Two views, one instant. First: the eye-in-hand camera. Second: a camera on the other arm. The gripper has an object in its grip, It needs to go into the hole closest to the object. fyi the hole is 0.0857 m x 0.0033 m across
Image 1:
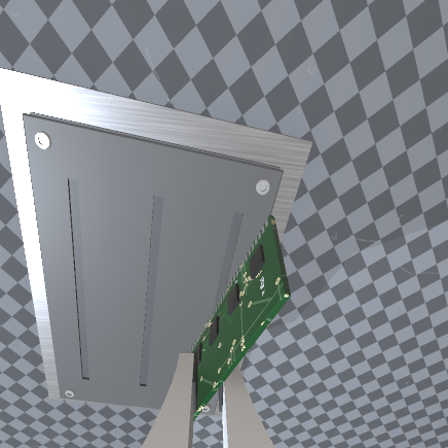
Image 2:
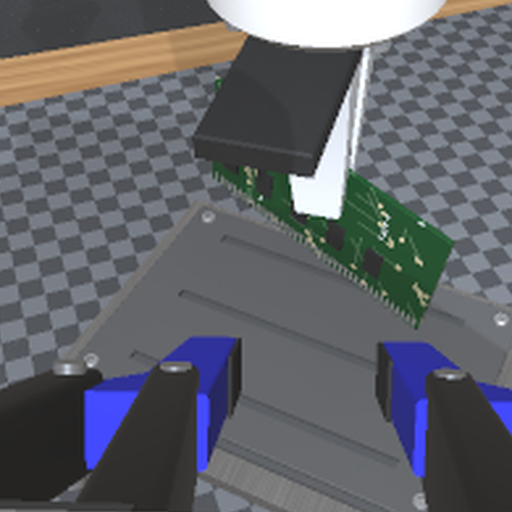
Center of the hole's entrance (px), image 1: (214, 319)
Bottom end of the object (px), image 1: (211, 317)
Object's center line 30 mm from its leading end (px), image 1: (208, 376)
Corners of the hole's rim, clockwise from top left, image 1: (234, 212), (243, 214), (201, 392), (194, 391)
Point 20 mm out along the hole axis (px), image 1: (216, 347)
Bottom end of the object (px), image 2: (311, 249)
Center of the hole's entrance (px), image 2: (338, 278)
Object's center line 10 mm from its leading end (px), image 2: (315, 228)
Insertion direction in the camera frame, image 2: [0.00, 0.63, 0.77]
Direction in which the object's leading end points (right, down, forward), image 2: [-0.11, 0.55, 0.83]
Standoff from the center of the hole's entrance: 12.7 mm
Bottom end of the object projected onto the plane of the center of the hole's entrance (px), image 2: (310, 277)
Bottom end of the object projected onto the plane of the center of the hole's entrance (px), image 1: (210, 301)

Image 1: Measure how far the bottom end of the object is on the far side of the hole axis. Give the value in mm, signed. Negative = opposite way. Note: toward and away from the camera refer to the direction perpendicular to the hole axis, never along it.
-8.7

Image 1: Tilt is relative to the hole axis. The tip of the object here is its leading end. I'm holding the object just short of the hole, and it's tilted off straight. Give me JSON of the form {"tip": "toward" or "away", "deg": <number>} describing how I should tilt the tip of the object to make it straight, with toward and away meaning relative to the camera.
{"tip": "away", "deg": 8}

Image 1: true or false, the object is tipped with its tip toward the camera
true

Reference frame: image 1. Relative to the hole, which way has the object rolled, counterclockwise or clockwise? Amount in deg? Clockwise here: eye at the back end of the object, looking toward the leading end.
Clockwise, 14°

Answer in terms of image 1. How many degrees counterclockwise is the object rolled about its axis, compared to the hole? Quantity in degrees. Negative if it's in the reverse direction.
-14

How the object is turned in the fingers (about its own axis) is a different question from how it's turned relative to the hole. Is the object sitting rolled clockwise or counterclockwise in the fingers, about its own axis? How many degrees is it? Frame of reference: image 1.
Clockwise, 25°
